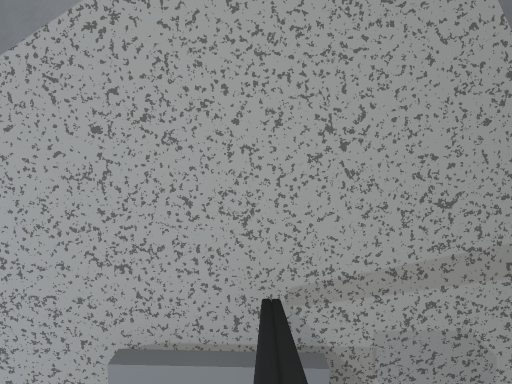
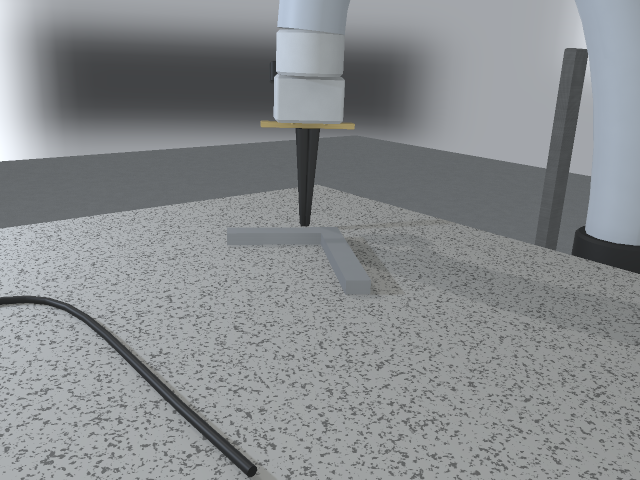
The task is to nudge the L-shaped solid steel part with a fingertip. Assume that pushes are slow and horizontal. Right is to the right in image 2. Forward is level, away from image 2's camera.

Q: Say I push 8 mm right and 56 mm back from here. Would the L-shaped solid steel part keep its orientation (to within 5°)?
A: Yes
